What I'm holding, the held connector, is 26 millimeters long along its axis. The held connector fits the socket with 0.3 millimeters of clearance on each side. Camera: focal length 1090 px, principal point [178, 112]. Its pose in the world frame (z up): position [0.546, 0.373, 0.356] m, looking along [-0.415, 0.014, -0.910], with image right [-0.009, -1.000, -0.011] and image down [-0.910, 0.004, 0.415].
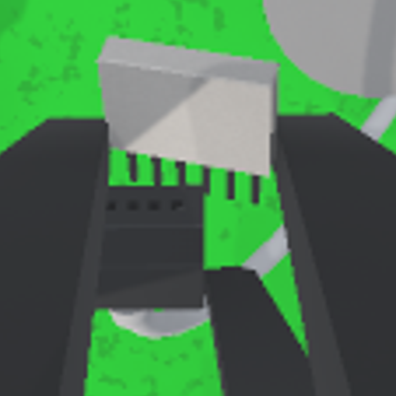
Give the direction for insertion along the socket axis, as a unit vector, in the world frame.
[-0.93, 0.00, -0.36]

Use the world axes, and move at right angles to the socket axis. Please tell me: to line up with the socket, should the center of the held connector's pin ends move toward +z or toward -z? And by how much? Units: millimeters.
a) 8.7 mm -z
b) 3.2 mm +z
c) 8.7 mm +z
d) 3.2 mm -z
a

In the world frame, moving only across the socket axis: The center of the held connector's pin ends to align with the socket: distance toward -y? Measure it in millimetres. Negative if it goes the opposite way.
-11.4

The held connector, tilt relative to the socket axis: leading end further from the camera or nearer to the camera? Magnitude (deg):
2° further

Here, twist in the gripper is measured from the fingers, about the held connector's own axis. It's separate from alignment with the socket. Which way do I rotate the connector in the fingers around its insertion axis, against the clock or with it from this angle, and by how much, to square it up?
Against the clock, 16°

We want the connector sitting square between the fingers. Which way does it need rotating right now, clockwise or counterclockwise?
It needs rotating counterclockwise, by 16°.

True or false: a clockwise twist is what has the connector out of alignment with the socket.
True

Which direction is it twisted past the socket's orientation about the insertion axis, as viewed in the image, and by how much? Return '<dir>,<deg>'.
clockwise,16

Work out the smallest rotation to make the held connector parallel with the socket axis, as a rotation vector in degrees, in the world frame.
[1, 2, -2]

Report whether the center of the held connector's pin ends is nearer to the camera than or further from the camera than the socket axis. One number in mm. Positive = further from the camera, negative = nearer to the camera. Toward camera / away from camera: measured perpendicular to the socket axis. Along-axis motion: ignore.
-10.0

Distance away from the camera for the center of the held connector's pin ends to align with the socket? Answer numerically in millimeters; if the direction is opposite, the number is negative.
10.0

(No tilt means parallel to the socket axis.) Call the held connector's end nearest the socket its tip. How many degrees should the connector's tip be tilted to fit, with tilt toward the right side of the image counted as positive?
-2°

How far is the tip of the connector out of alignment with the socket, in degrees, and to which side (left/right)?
2 degrees, right

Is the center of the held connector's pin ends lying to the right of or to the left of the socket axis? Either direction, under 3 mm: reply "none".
right

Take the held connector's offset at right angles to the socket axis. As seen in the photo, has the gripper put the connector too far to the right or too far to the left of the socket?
It has put it too far to the right.

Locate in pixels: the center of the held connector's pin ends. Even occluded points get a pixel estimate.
[194, 190]

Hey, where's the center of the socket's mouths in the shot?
[121, 205]

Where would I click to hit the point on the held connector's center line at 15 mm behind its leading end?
[190, 118]

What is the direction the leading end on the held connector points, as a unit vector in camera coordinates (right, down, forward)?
[0.04, 0.67, 0.74]

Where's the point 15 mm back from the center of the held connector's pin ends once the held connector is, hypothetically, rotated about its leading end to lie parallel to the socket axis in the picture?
[194, 115]

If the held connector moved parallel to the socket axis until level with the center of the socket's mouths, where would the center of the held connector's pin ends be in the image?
[194, 253]

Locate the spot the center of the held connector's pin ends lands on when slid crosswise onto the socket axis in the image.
[116, 141]
